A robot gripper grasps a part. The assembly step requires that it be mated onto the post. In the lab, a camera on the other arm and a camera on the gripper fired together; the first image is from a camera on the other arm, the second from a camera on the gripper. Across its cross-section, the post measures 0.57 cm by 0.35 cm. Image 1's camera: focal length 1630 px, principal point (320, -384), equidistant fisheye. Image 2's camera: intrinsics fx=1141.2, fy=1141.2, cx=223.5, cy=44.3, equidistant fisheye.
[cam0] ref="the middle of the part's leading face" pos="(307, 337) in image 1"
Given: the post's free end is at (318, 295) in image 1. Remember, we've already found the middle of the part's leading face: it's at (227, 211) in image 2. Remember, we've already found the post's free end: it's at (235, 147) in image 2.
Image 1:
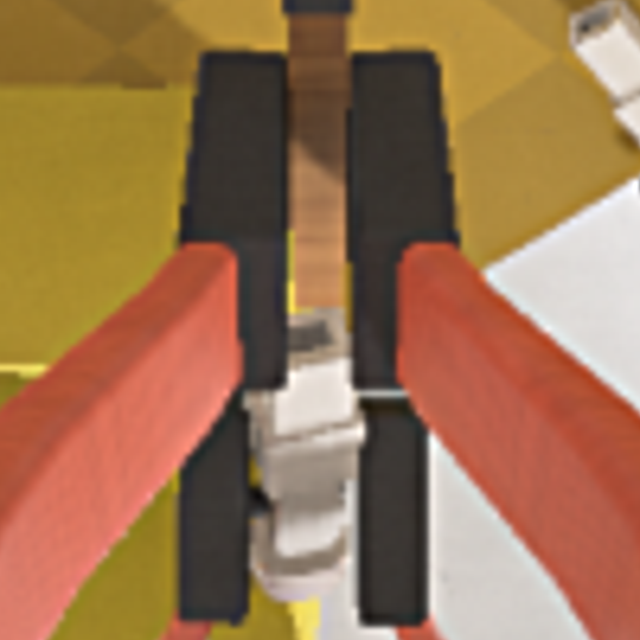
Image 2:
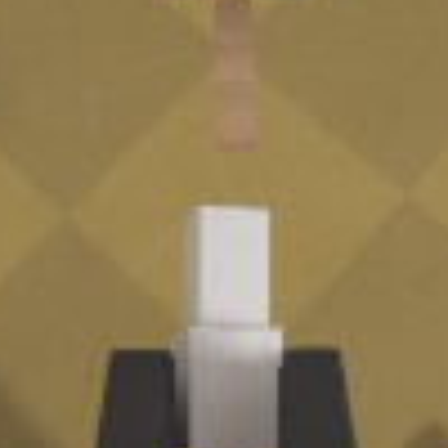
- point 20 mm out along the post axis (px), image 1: (318, 373)
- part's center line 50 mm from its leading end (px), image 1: (301, 499)
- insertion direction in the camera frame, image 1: [0.00, -0.82, -0.57]
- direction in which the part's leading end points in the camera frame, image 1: [0.02, -0.82, -0.57]
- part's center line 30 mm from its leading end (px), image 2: (225, 414)
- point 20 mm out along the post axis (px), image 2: (237, 280)
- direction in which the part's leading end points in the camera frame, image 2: [0.01, -0.95, 0.32]
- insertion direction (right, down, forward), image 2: [-0.01, -0.95, 0.32]
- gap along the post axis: 9.8 mm
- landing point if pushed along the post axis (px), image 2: (226, 147)
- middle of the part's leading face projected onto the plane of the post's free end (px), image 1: (306, 297)
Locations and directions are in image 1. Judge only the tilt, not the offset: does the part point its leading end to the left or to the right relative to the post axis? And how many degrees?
right, 1°
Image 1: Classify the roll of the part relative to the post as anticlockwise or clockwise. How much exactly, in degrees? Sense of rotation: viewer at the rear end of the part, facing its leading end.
clockwise, 16°
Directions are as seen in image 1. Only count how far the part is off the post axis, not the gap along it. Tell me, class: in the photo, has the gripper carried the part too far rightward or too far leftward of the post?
It has carried it too far leftward.
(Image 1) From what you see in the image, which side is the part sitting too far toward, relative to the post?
The left
